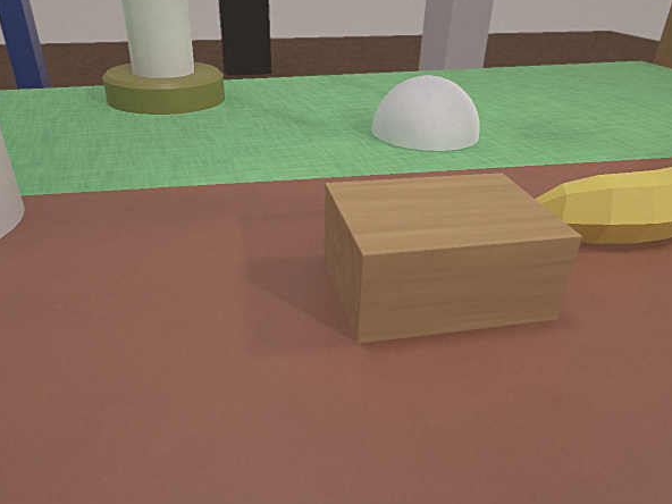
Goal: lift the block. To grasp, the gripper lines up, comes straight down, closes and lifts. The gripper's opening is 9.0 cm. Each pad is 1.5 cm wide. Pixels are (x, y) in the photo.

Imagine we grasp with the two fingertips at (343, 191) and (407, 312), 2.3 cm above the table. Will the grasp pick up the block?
Yes.
